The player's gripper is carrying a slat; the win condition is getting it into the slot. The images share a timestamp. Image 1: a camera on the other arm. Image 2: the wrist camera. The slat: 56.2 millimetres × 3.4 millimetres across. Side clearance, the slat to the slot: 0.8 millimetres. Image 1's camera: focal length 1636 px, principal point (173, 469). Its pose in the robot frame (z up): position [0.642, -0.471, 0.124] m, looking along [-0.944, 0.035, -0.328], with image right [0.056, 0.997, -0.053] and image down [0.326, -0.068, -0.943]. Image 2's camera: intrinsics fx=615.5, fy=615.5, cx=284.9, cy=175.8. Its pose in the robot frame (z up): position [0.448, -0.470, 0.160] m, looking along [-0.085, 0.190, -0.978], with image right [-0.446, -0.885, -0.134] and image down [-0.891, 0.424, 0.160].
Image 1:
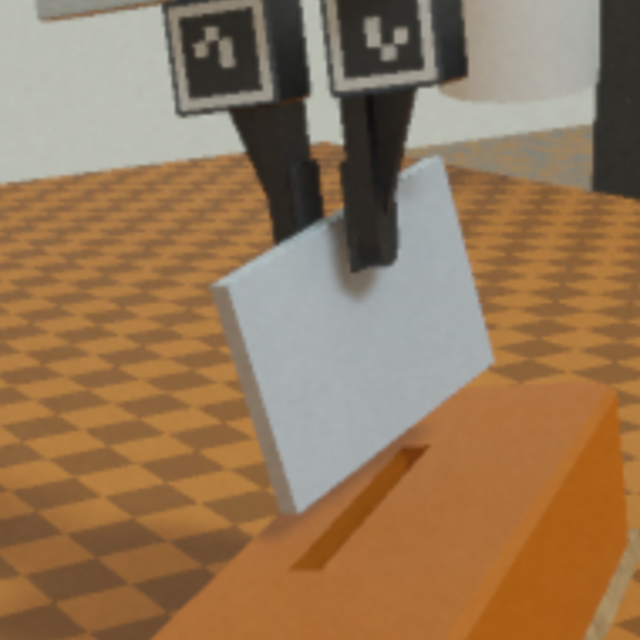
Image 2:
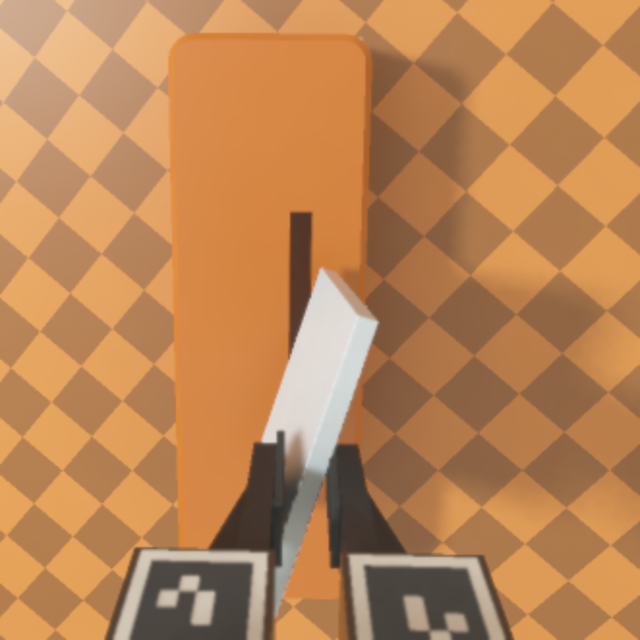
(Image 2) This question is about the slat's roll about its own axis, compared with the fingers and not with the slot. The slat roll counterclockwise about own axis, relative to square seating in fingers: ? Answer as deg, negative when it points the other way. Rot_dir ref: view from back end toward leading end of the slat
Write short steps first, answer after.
Across its leading end, its midline runs from (277, 393) to (292, 398)
Square in the fingers, that would run from (277, 396) to (293, 395)
So it's rolled about 18° clockwise
Answer: -18

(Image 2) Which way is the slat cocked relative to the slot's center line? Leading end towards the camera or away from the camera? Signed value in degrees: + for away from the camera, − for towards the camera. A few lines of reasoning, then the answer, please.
Leading end at (285, 395)
30 mm back along its center line: (302, 471)
If it were straight, that would be at (281, 491)
The difference has a component of 19.2 px towards the camera
At about 5.6 px/mm, that's 19.2 / 5.6 = 3.4 mm
Its back end leans asin(3.4 / 30) = 7° that way, so its leading end points away from the camera
Answer: +7

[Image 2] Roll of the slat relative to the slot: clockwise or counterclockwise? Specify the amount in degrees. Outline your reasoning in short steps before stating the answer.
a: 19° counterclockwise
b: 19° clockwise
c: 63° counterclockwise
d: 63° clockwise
Across its leading end, its midline runs from (277, 393) to (292, 398)
Matched to the slot, that would run from (277, 396) to (293, 395)
So it's rolled about 19° clockwise
Answer: b

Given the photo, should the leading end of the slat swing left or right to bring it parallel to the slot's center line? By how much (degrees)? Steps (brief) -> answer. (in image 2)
Leading end at (285, 395)
30 mm back along its center line: (302, 471)
If it were straight, that would be at (281, 491)
The difference has a component of 20.5 px right
At about 6.18 px/mm, that's 20.5 / 6.18 = 3.3 mm
Its back end leans asin(3.3 / 30) = 6° that way, so its leading end points left
Answer: right, 6°

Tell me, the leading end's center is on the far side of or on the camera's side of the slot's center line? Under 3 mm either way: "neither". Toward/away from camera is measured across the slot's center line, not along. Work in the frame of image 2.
far side

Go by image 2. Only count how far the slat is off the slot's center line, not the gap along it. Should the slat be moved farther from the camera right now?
No

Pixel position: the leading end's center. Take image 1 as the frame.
(394, 433)

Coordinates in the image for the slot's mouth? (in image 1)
(366, 502)

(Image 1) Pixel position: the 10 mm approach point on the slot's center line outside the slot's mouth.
(358, 441)

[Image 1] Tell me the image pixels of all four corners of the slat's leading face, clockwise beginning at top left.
(281, 514), (477, 363), (494, 362), (298, 515)

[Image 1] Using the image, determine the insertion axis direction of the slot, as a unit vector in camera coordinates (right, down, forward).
[0.16, 0.95, 0.28]

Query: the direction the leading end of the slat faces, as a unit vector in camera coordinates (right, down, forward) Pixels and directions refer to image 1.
[0.30, 0.90, 0.33]

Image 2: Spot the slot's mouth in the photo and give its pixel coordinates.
(299, 339)

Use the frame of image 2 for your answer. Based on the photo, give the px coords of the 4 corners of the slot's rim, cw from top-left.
(289, 211), (312, 211), (308, 458), (287, 458)

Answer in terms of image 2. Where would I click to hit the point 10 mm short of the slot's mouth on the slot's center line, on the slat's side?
(299, 359)

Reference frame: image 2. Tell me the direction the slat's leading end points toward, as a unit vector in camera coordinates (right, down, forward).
[-0.09, -0.05, 0.99]

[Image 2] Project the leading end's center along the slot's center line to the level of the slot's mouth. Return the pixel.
(285, 376)

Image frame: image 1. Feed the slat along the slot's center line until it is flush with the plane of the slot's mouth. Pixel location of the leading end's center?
(400, 483)

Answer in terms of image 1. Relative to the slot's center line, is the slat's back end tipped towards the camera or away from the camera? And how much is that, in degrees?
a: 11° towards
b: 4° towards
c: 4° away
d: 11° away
b
